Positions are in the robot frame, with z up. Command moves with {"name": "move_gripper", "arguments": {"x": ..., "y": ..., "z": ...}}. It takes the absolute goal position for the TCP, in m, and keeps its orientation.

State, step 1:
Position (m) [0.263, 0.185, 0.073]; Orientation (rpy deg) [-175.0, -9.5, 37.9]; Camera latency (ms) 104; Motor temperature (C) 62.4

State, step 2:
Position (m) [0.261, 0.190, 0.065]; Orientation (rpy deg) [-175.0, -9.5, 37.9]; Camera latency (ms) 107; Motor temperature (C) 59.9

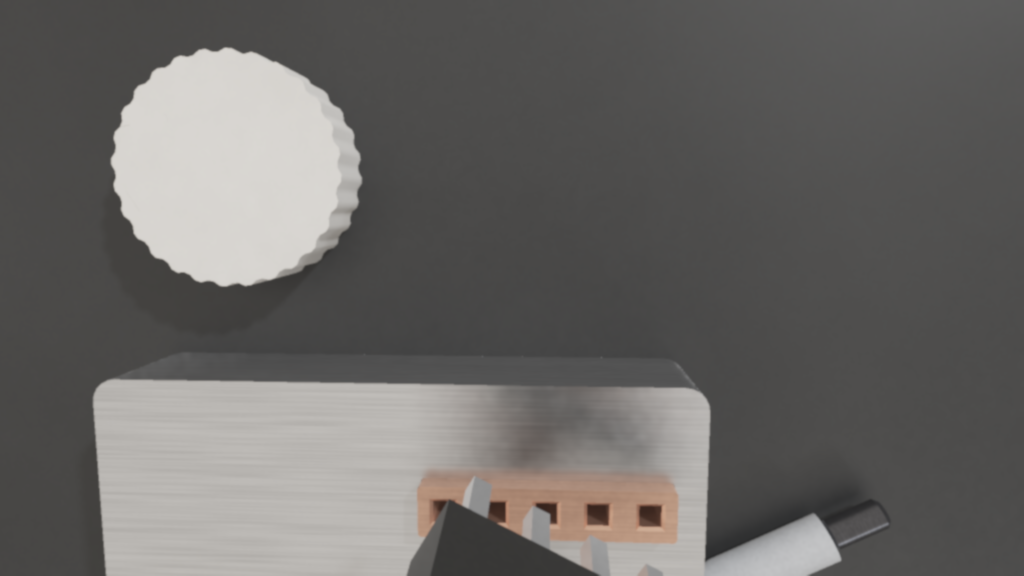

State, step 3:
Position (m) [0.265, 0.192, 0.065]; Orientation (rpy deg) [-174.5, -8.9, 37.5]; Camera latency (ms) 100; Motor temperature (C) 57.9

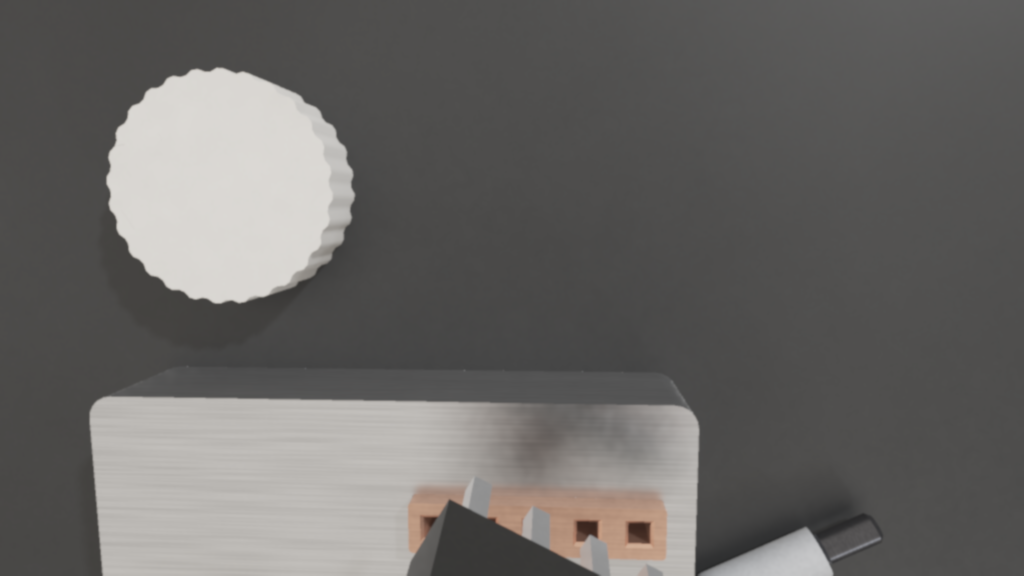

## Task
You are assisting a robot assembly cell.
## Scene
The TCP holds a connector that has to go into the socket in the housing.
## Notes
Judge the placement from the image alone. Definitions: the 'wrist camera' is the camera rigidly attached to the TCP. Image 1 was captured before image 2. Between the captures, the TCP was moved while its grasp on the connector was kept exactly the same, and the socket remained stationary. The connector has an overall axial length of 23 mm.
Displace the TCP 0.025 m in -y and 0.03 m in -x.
{"name": "move_gripper", "arguments": {"x": 0.235, "y": 0.167, "z": 0.065}}
